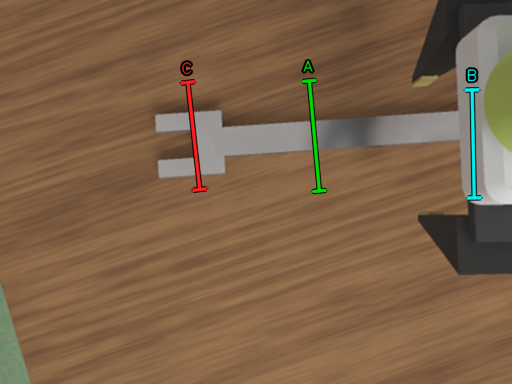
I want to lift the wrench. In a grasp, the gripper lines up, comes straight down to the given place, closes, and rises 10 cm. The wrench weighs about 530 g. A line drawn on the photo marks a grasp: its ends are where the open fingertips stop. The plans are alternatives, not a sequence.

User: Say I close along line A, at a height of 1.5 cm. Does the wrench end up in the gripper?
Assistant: No.

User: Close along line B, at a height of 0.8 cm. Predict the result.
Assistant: It swings in the fingers, since they grip too far from its center of mass.

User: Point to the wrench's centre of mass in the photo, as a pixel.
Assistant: (312, 136)
